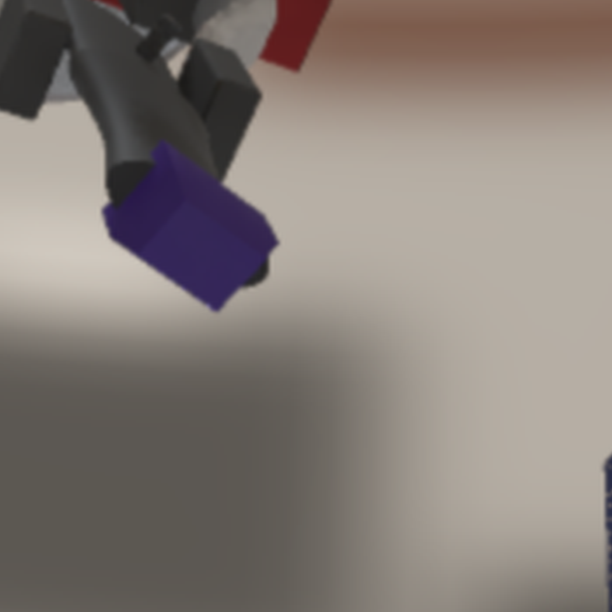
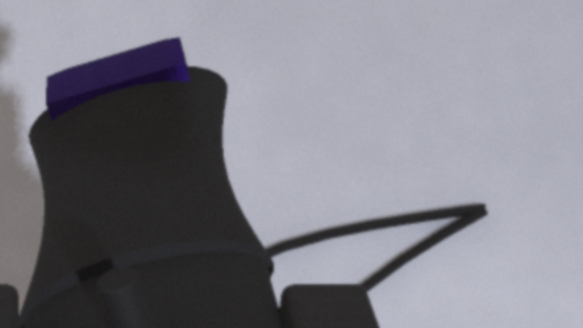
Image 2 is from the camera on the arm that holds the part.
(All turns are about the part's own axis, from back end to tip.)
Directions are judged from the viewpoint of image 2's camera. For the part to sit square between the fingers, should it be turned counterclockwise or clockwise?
Clockwise
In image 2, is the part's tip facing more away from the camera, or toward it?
Away
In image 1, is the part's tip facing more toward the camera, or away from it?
Toward
